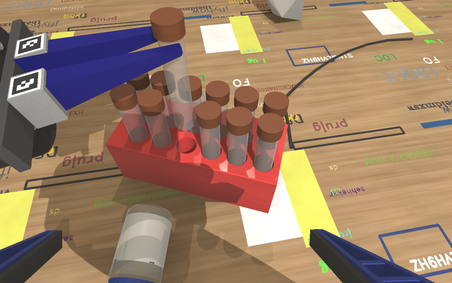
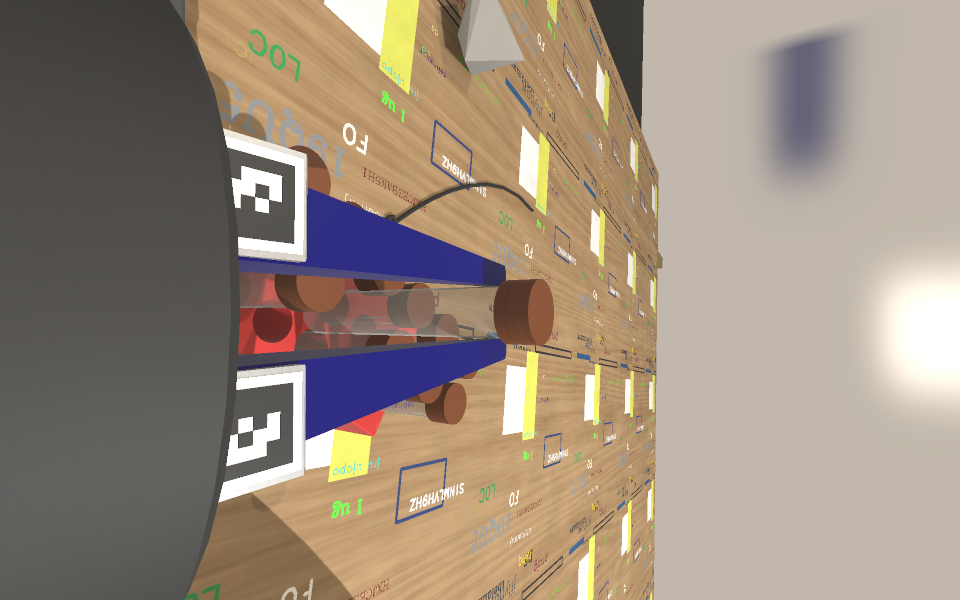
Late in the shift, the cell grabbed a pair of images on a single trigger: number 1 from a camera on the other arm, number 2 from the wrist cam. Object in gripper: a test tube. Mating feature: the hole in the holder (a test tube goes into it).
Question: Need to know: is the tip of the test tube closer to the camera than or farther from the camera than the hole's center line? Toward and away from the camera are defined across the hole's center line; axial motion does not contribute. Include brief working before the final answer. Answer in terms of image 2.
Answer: Image 2: tip at (318, 312), hole at (273, 320)
Image 1: tip at (185, 124), hole at (186, 145)
Let g be the gap along the axis, d the offset away from image 2's camera, and s the offset downward in image 2
s ≈ -3.1 mm
In image 2 it looks 15.2 mm out along the axis: 0.57 g + 0.82 d + 0.01 s = 15.2
In image 1 it looks 2.1 mm across the axis (right is positive): 1.0 d + 0.09 s = 2.1
Solving: g = 23.3 mm, d = 2.4 mm
Answer: farther

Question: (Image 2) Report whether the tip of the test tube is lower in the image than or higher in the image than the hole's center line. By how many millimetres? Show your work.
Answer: Tip at (318, 312), hole at (273, 320)
Gap along the axis ≈ 23.4 mm
Pushed straight in, it lands at (279, 313)
Its miss has a component of 7.9 px up in the image
Scale that way ≈ 2.51 px/mm
Offset = 7.9 / 2.51 = 3.1 mm
Answer: 3.1 mm higher

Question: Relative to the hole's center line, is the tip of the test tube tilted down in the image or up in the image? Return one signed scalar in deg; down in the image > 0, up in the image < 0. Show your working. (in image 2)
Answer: Tip at (318, 312)
50 mm back along its center line: (424, 312)
If it were straight, that would be at (424, 312)
The difference has a component of 0.0 px down in the image
At about 3.14 px/mm, that's 0.0 / 3.14 = 0.0 mm
Its back end leans asin(0.0 / 50) = 0° that way
Answer: 0

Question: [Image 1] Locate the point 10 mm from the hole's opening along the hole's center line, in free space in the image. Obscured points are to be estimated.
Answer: (185, 138)

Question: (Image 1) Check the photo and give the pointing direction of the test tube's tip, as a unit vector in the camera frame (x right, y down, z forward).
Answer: [-0.01, 0.60, 0.80]

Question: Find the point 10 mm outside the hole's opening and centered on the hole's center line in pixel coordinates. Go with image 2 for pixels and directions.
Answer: (289, 321)

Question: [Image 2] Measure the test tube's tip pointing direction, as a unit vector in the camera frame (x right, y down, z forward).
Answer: [-0.86, 0.02, 0.51]

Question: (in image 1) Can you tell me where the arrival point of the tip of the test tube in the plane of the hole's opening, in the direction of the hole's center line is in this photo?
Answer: (188, 141)
